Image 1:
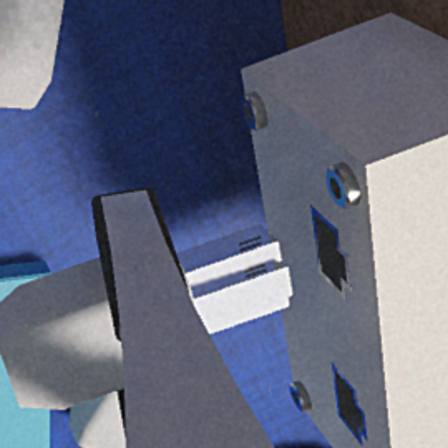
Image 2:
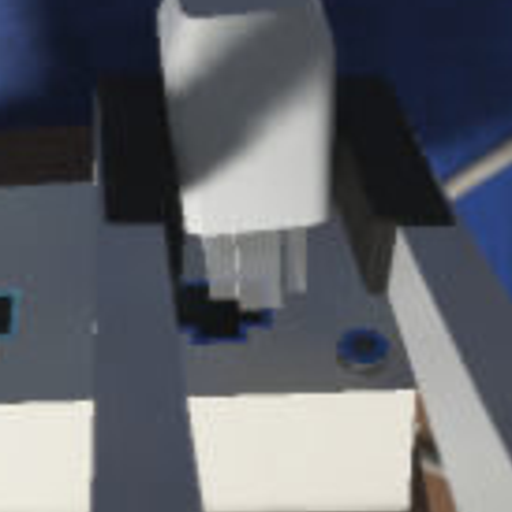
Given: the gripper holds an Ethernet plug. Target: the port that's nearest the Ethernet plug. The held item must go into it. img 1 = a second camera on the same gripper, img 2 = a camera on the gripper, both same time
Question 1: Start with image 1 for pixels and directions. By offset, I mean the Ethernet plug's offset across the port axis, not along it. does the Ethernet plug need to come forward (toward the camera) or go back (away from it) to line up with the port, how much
back, 6.9 mm
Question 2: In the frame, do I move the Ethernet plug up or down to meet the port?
down
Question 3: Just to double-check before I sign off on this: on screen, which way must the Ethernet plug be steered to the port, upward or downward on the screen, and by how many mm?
Downward, 1.1 mm
